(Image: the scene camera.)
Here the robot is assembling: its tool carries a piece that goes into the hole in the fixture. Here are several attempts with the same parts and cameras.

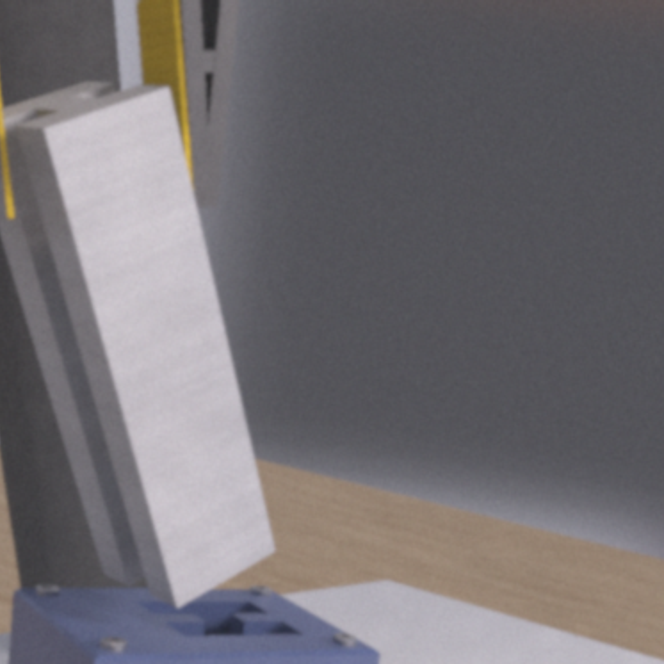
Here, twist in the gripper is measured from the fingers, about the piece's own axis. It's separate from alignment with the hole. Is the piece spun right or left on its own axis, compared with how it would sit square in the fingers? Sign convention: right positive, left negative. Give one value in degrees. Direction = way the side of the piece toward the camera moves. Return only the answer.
14

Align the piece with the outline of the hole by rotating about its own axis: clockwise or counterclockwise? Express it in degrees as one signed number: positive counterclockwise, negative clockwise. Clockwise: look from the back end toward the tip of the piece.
-14

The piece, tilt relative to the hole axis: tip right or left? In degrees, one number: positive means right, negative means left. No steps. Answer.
18

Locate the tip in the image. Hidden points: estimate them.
[189, 562]

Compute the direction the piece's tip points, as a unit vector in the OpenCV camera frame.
[0.16, 0.83, 0.53]

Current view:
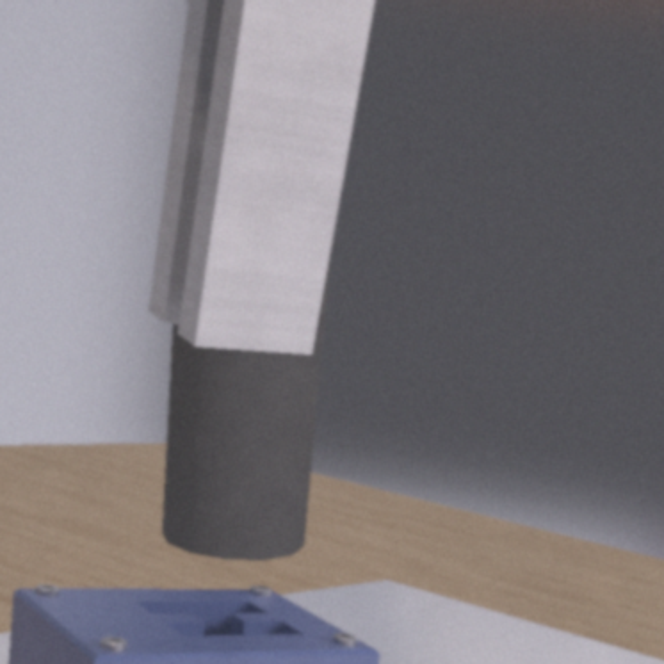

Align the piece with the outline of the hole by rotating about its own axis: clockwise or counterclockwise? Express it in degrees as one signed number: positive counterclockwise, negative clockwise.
0

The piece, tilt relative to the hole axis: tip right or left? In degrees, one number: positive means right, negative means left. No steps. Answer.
-3

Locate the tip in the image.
[229, 332]

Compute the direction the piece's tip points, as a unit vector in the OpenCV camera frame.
[-0.20, 0.90, 0.39]

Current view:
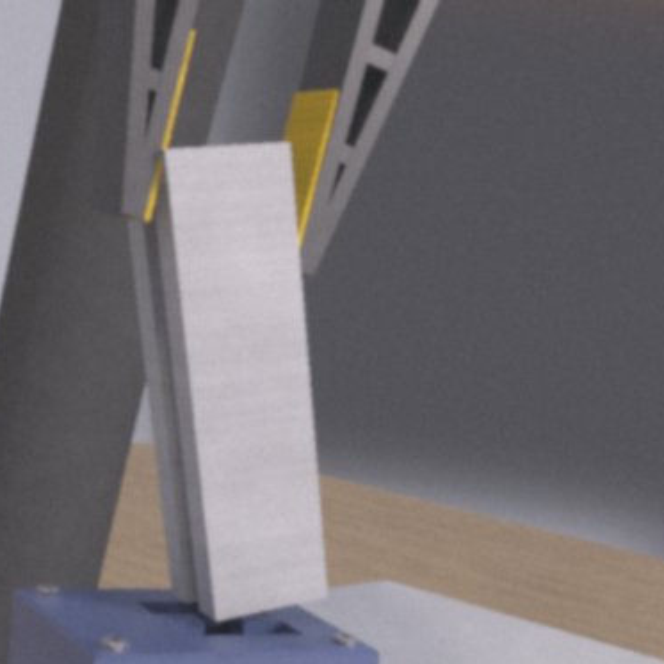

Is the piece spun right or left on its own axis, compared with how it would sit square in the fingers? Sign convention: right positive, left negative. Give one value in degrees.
-2

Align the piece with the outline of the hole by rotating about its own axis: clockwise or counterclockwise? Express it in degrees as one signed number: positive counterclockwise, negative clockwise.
1

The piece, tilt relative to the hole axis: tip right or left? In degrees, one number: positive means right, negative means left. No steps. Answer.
12

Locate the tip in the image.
[248, 595]

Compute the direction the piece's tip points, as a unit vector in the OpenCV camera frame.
[0.07, 0.95, 0.31]

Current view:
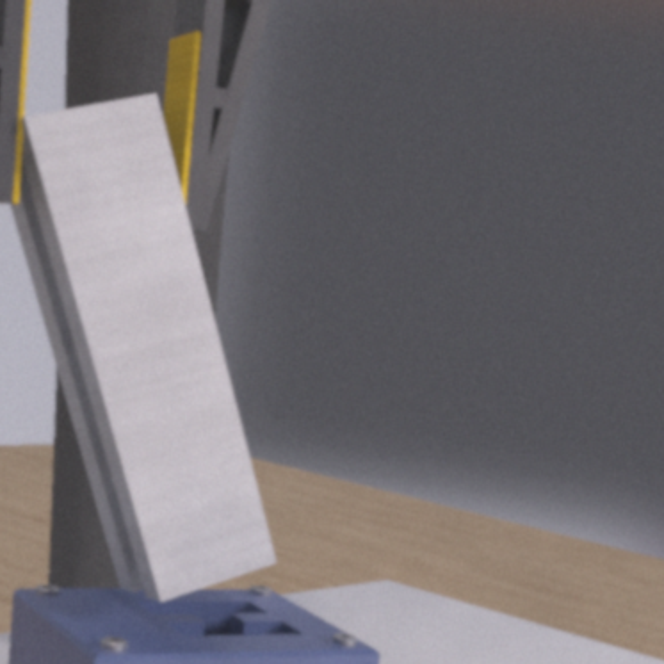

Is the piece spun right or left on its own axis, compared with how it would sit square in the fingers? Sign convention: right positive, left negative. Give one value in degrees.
3

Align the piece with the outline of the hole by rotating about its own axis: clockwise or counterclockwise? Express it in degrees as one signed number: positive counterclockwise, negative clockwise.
2

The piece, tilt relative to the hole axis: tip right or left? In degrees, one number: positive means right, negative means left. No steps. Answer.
20

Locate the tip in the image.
[197, 575]

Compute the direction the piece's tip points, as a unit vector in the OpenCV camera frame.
[0.22, 0.94, 0.27]
